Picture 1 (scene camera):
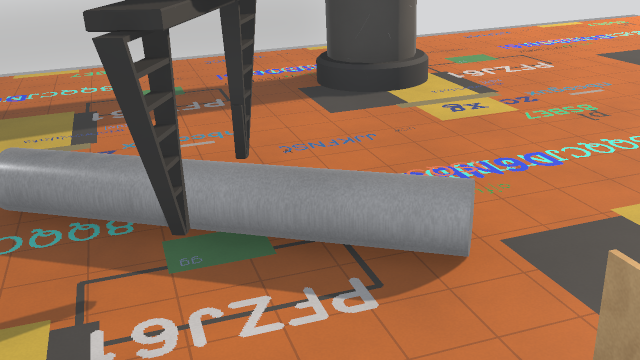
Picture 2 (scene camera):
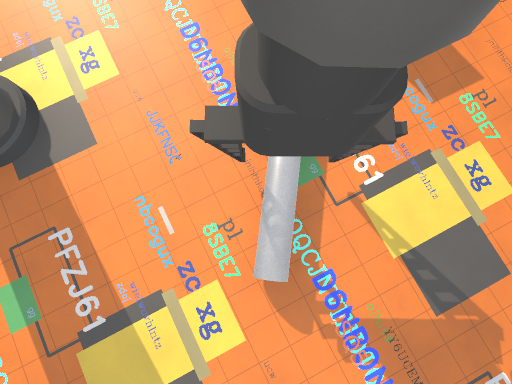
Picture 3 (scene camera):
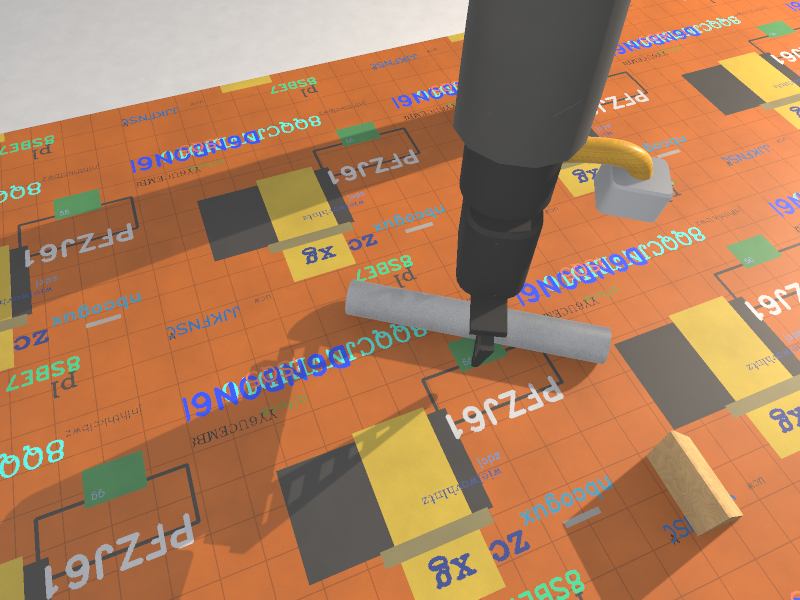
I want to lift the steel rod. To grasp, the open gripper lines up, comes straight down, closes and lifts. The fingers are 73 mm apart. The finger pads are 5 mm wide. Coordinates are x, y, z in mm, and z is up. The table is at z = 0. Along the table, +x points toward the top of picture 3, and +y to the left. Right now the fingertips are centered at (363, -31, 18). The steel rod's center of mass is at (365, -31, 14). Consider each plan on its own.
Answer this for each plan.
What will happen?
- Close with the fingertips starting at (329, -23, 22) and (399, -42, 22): It slips out of the fingers as they lift.
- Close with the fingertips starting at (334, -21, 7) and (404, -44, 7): It's held firmly, and lifts cleanly.
